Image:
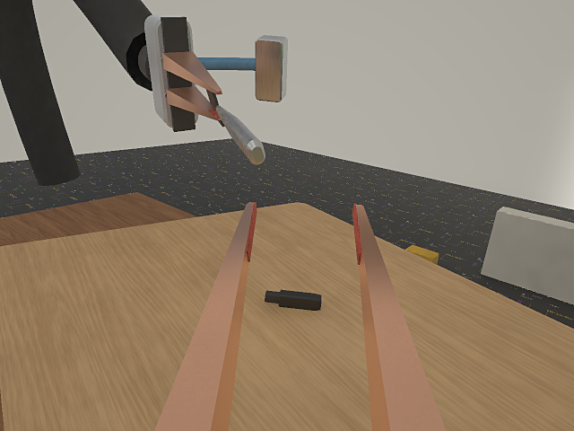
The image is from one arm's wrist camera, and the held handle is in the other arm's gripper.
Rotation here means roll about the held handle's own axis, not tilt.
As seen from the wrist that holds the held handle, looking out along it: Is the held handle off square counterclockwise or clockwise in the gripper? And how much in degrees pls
Clockwise, 14°
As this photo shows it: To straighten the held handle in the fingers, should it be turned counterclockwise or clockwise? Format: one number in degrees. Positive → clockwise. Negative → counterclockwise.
14
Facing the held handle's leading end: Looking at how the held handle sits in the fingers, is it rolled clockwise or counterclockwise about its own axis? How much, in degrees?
Counterclockwise, 14°
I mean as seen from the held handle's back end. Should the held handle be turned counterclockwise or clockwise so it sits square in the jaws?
Counterclockwise
